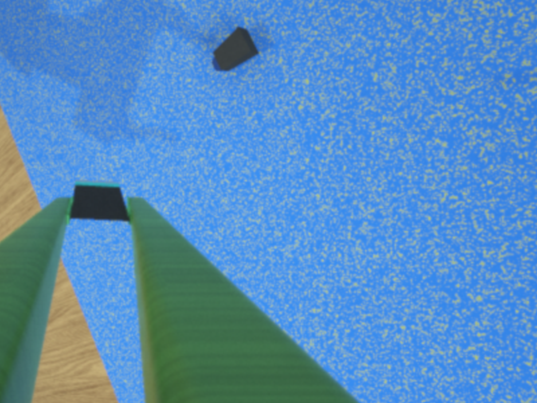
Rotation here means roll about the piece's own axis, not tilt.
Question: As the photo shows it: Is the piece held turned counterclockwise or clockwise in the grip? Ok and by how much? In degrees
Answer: 4° clockwise
